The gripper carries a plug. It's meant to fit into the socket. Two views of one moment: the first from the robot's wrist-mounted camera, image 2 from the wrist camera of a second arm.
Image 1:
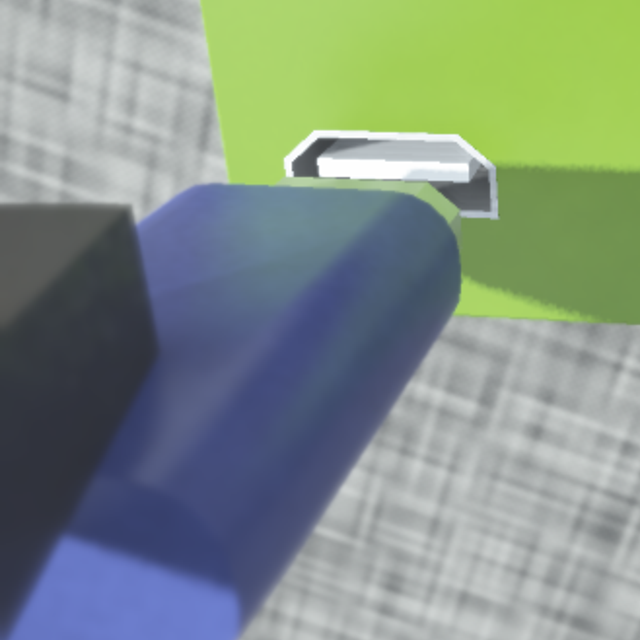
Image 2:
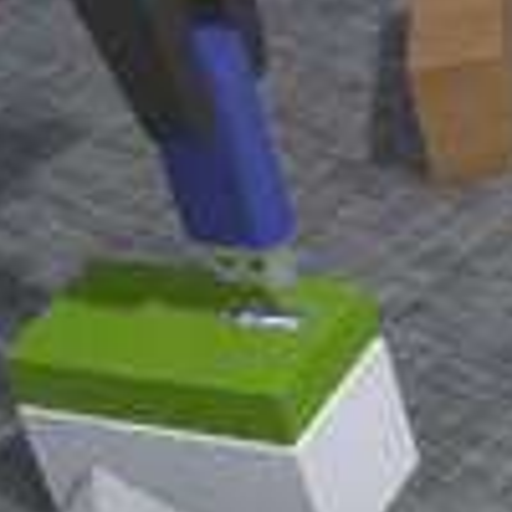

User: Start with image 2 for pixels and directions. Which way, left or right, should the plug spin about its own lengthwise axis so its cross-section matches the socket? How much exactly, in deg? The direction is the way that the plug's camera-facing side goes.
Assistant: 0°
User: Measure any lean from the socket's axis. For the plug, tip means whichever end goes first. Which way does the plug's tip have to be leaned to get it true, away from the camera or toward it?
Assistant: Toward
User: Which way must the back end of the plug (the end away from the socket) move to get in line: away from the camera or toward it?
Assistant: Away from the camera
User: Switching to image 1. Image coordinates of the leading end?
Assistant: (360, 210)
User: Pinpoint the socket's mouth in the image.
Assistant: (390, 173)
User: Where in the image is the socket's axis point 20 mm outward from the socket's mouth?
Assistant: (295, 283)
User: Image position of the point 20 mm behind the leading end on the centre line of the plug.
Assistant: (244, 329)
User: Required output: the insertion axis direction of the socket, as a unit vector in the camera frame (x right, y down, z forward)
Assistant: [0.13, -0.49, 0.86]
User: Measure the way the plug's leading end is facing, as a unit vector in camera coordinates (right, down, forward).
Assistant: [0.14, -0.47, 0.87]
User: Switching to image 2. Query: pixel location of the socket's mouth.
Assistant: (267, 315)
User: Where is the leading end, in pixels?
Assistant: (254, 277)
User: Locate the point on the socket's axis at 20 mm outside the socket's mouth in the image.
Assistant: (235, 212)
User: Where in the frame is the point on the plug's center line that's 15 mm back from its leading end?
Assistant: (230, 200)
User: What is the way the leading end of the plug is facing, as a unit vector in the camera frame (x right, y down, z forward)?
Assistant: [0.16, 0.88, 0.45]
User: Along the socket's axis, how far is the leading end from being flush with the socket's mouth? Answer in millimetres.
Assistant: 8 mm
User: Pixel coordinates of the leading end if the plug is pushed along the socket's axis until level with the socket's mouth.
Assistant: (266, 315)
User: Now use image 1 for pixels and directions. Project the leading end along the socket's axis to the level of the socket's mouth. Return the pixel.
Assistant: (391, 173)
